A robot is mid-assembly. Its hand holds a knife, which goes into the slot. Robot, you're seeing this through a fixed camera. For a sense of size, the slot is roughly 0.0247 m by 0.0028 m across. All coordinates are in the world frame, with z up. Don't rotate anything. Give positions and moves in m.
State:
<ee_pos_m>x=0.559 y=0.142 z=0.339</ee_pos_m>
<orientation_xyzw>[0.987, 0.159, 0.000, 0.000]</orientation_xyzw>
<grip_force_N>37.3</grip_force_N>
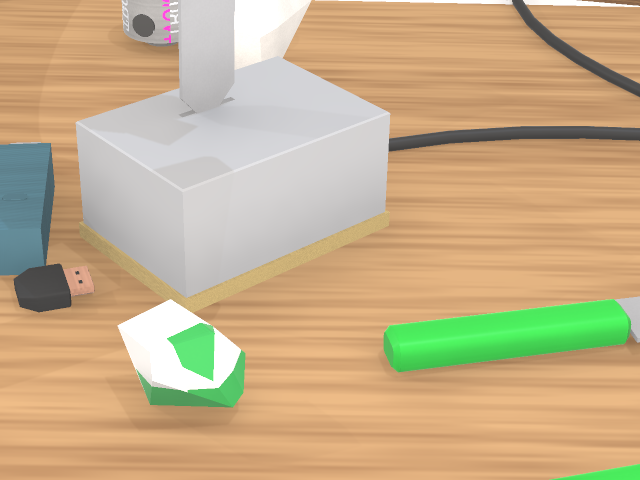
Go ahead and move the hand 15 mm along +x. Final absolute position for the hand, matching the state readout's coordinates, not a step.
x=0.574 y=0.142 z=0.339
